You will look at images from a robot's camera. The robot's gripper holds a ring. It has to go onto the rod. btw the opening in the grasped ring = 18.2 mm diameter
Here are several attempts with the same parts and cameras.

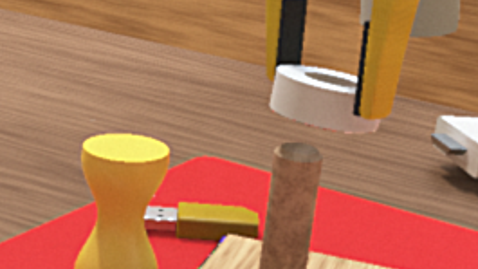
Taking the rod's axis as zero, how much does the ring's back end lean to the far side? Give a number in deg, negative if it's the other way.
3.1

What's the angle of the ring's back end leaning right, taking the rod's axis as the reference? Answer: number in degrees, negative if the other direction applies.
3.9

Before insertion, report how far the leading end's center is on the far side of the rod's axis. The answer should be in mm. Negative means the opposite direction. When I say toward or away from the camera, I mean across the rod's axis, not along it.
1.6

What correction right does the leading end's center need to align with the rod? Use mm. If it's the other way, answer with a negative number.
-6.3
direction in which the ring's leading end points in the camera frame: [-0.21, 0.96, 0.21]
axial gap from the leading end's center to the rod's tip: 11.1 mm

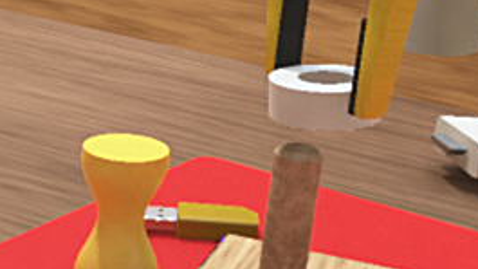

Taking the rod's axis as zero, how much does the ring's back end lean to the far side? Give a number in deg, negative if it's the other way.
-1.3

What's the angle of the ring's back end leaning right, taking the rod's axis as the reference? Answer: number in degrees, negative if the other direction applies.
-6.5

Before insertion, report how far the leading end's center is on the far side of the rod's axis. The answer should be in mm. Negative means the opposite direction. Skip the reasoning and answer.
-2.6

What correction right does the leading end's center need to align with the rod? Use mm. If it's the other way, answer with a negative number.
-6.6
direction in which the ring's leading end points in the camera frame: [-0.03, 0.96, 0.28]
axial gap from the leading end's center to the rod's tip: 12.7 mm

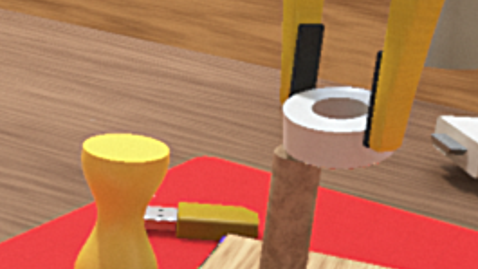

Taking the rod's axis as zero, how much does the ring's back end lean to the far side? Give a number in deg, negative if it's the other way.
-8.4

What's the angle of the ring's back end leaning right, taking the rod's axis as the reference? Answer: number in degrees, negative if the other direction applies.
-7.0

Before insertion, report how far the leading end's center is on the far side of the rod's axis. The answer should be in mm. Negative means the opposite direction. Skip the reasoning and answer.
-4.0

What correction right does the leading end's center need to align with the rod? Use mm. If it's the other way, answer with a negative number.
-12.5
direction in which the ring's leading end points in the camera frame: [-0.01, 0.92, 0.40]
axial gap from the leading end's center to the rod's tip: 4.5 mm
